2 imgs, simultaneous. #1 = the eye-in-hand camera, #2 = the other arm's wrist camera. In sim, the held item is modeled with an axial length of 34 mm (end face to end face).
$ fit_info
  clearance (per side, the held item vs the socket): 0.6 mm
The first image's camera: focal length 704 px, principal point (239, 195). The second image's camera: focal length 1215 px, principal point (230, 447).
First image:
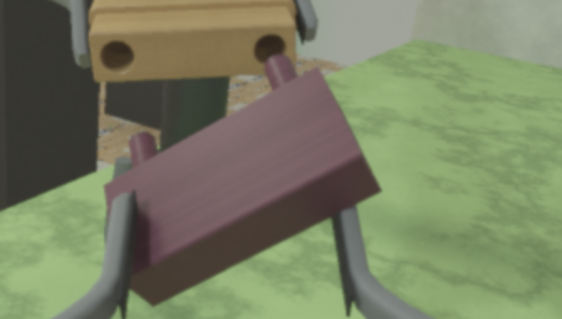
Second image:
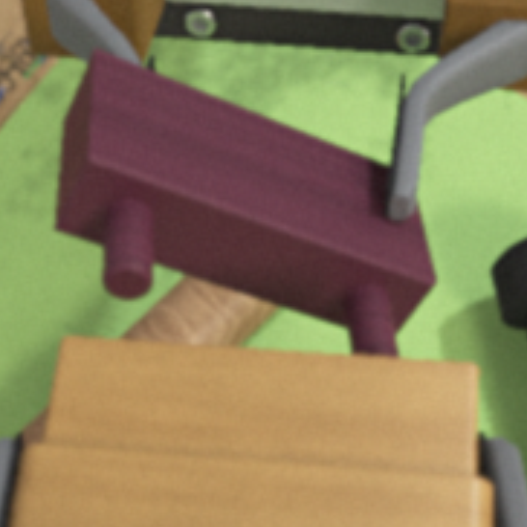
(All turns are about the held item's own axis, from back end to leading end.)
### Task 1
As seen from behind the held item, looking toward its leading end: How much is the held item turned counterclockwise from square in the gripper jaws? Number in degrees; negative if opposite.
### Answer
+27
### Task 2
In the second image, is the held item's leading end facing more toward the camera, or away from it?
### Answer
Toward
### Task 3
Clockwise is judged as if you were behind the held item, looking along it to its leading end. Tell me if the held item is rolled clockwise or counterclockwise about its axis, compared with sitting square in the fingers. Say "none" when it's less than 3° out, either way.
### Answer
Counterclockwise
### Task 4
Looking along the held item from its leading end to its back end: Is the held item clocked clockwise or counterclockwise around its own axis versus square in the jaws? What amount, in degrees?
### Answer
Clockwise, 27°
